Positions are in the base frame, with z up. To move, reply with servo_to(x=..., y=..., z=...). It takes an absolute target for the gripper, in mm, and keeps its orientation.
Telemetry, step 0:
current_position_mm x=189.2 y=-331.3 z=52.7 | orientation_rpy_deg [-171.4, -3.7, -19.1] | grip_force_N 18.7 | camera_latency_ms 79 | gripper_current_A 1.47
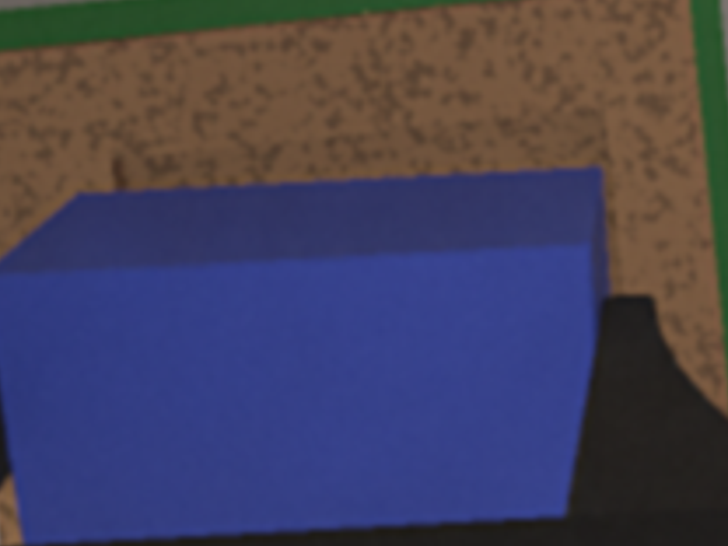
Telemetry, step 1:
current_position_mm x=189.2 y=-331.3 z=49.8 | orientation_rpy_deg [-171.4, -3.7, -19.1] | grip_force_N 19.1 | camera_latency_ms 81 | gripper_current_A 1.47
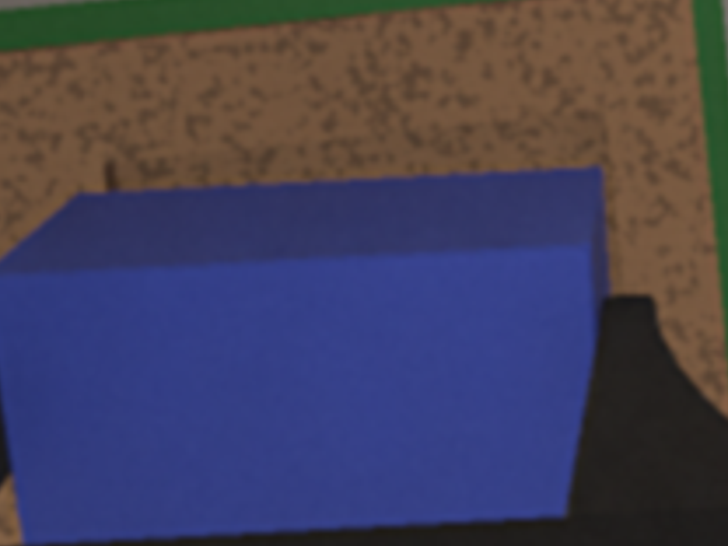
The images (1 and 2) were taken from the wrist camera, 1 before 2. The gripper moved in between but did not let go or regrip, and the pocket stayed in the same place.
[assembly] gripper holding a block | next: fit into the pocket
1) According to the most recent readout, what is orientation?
[-171.4, -3.7, -19.1]

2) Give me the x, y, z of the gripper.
x=189.2 y=-331.3 z=49.8

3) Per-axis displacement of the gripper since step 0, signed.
x=0.0 y=0.0 z=-2.9
